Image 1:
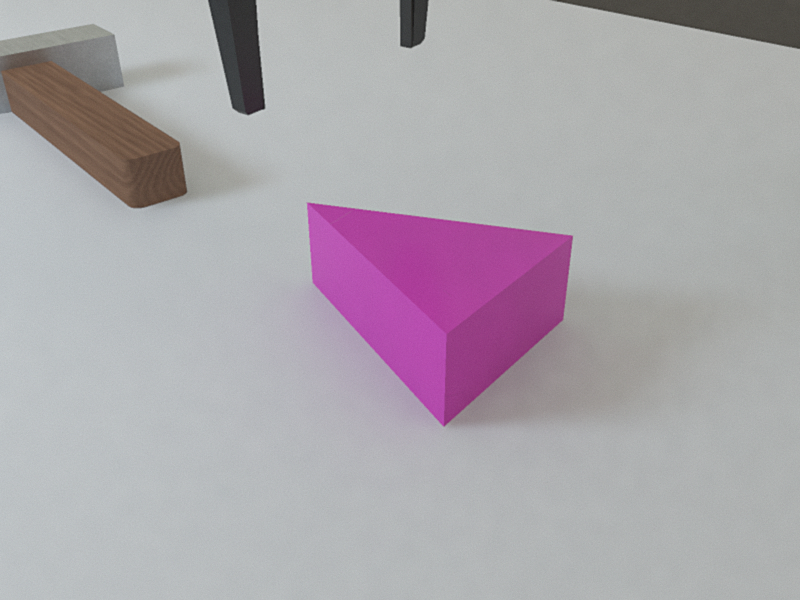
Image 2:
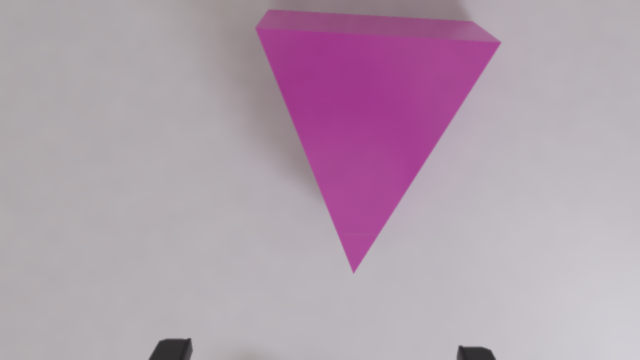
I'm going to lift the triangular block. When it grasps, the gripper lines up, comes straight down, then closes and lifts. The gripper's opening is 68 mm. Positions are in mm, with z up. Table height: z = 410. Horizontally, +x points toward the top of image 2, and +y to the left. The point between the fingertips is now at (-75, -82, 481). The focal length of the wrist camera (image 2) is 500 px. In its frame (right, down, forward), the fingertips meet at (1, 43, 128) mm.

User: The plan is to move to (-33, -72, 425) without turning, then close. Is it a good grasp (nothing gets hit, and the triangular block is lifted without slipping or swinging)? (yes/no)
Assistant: no

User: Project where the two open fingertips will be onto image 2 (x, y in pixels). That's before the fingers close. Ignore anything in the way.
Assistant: (190, 114) and (403, 118)

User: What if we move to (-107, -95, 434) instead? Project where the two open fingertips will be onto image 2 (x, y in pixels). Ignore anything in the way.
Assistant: (270, 313) and (454, 318)

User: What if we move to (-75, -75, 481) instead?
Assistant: (165, 343) and (429, 350)
